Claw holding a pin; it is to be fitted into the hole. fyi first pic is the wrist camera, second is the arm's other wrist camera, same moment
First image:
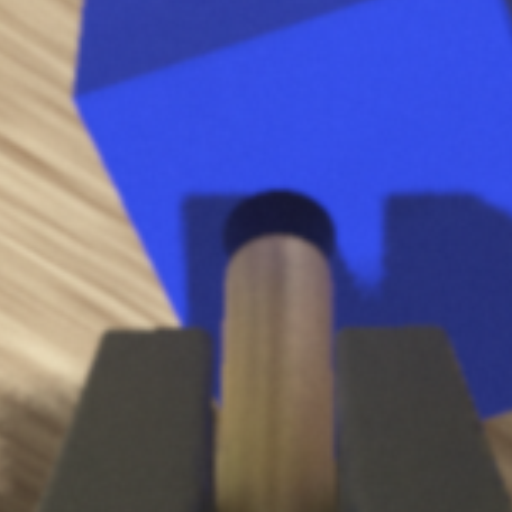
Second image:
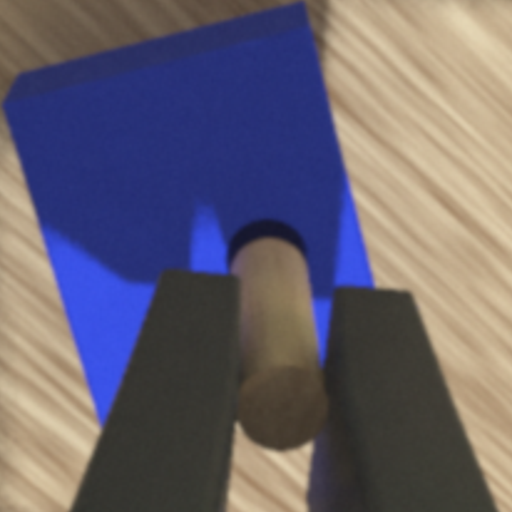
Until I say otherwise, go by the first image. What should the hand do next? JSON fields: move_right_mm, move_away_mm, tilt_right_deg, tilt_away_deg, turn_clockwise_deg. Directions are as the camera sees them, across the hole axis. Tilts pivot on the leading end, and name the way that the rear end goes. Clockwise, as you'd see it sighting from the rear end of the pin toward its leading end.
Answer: {"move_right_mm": 0.1, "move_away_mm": 0.0, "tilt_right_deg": 1, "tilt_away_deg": 0, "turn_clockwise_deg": 0}
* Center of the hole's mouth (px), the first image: (279, 237)
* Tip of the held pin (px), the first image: (278, 280)
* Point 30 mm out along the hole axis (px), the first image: (282, 498)
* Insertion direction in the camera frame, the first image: [-0.02, -0.61, 0.79]
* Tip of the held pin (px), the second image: (269, 275)
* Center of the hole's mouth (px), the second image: (267, 259)
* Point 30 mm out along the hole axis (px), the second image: (272, 360)
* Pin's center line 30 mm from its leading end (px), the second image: (279, 382)
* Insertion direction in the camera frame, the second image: [-0.04, -0.34, 0.94]
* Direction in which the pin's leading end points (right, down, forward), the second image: [-0.05, -0.33, 0.94]
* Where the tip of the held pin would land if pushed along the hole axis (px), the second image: (268, 259)
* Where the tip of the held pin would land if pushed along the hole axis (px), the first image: (278, 237)
